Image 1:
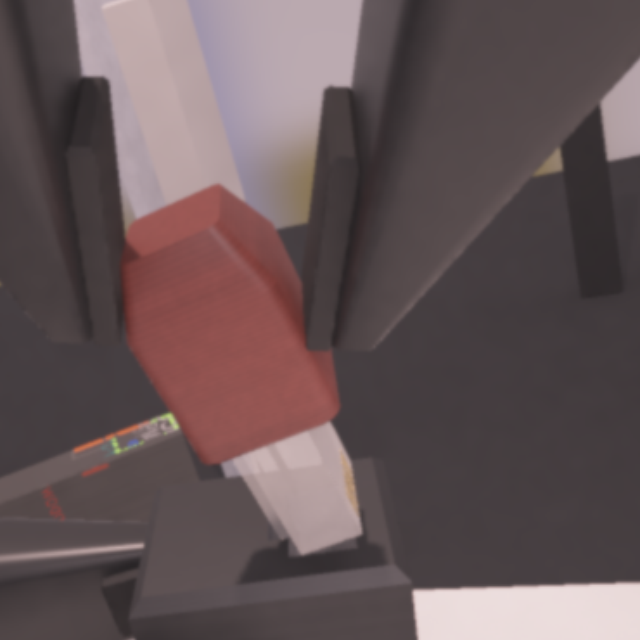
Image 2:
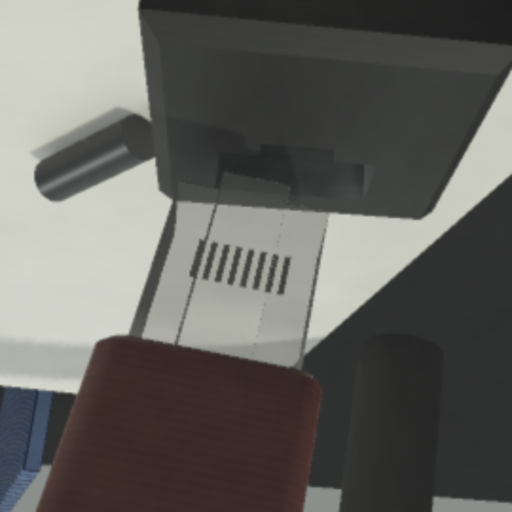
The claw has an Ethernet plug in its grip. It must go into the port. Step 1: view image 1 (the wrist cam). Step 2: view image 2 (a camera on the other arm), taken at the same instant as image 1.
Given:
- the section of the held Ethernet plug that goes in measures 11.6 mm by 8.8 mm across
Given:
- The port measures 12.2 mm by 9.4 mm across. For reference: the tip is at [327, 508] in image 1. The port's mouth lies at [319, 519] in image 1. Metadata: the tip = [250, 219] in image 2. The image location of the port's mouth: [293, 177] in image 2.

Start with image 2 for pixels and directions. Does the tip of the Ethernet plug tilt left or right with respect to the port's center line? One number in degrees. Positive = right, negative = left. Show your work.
Tip at [250, 219]
20 mm back along its center line: [187, 473]
If it were straight, that would be at [224, 499]
The difference has a component of 37.1 px left
At about 15.4 px/mm, that's 37.1 / 15.4 = 2.4 mm
Its rear end leans asin(2.4 / 20) = 7° that way, so its tip points right
So: 7
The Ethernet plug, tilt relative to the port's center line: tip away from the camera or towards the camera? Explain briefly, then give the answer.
If it were straight, the Ethernet plug would be seen about 70° from end-on
It's seen about 54° from end-on
Its rear end leans 70 - 54 = 16° towards the camera, so its tip points away from the camera
So: away
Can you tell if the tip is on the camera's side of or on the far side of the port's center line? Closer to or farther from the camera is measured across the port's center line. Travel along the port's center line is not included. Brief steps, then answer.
Image 2: tip at [250, 219], port at [293, 177]
Image 1: tip at [327, 508], port at [319, 519]
Let g be the gap along the axis, d the offset away from image 2's camera, and s the offset to the right in image 2
s ≈ -3.0 mm
In image 2 it looks 3.5 mm out along the axis: 0.92 g + 0.39 d + 0.01 s = 3.5
In image 1 it looks 1.0 mm across the axis (right is positive): 1.0 d + 0.01 s = 1.0
Solving: g = 3.4 mm, d = 1.0 mm
So: far side
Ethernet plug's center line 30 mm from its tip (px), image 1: [200, 275]
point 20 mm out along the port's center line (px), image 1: [294, 356]
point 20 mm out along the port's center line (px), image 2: [274, 446]
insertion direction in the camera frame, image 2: [0.03, -0.86, 0.51]
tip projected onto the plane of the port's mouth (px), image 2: [254, 180]
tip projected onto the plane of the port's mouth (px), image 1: [331, 533]
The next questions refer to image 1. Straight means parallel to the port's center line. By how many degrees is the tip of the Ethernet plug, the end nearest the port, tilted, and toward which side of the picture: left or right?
16° to the right
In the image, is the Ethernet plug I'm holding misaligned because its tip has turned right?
Yes
